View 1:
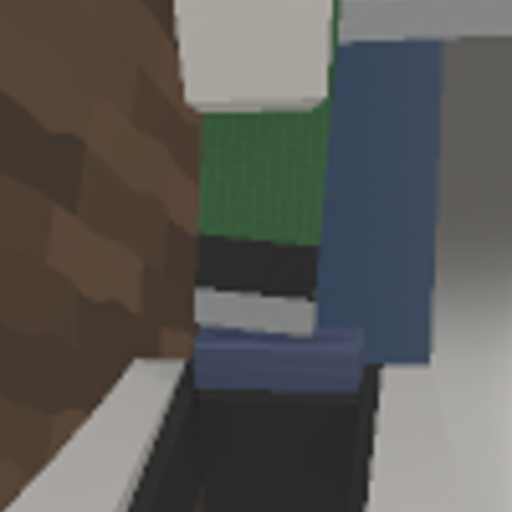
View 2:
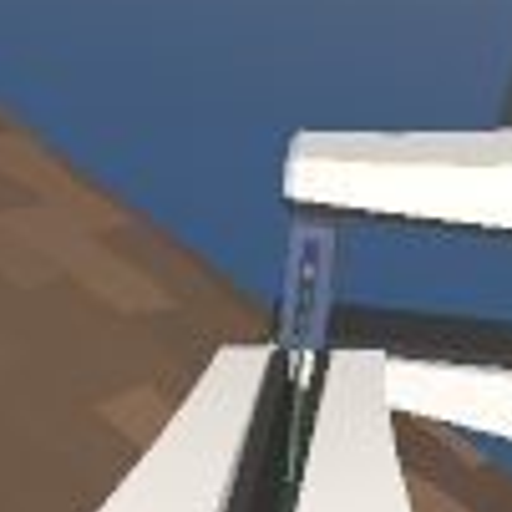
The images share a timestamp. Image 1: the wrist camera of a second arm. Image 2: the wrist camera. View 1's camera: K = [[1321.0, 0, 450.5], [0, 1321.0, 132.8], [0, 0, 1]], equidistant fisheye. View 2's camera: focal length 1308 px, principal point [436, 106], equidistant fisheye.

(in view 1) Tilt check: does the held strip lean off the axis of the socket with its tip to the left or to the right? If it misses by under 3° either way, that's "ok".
left
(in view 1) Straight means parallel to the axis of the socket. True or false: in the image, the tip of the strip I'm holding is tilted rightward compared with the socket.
False
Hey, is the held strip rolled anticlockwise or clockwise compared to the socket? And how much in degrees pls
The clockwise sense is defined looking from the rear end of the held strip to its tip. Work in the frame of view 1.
0°
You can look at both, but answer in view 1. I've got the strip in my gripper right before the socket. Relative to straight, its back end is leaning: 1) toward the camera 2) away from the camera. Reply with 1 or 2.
1
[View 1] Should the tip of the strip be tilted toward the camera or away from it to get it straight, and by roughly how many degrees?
Toward the camera, 5°
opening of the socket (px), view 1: [278, 335]
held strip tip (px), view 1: [253, 328]
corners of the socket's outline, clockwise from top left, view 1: [215, 330], [343, 333], [341, 340], [213, 336]
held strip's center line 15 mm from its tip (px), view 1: [261, 192]
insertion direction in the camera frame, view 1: [-0.01, 0.97, 0.23]
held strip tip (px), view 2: [304, 311]
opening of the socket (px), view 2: [305, 291]
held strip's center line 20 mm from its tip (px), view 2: [299, 367]
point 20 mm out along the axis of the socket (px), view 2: [287, 358]
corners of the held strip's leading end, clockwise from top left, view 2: [306, 265], [312, 266], [302, 356], [296, 355]
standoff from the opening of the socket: 0.8 mm
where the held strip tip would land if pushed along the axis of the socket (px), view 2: [304, 309]
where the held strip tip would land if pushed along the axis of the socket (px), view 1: [253, 335]
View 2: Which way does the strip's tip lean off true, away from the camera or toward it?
Away
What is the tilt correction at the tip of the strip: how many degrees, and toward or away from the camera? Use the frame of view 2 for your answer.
6° toward the camera
